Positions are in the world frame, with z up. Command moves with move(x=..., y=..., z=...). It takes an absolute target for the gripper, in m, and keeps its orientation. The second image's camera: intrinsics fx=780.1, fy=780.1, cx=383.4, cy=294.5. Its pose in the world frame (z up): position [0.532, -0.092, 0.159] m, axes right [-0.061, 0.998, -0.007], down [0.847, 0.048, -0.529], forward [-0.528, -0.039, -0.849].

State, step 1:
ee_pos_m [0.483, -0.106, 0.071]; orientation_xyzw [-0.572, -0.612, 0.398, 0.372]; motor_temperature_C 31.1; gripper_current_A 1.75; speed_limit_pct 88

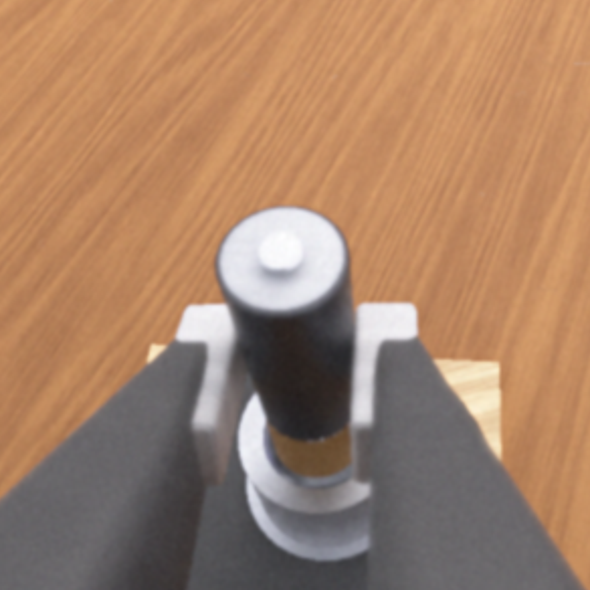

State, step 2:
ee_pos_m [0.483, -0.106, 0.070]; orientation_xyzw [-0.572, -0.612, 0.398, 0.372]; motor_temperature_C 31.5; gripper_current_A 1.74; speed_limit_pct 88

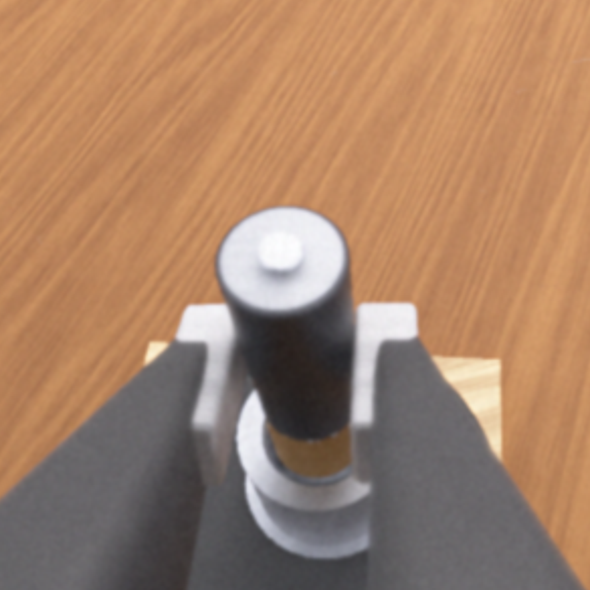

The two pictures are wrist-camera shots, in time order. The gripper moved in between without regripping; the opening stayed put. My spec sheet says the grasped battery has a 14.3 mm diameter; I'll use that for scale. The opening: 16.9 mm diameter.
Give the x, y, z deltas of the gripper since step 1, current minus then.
[0.000, 0.000, -0.001]

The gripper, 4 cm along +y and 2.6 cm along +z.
move(x=0.483, y=-0.066, z=0.096)

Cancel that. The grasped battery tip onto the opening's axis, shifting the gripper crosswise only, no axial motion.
move(x=0.482, y=-0.106, z=0.070)
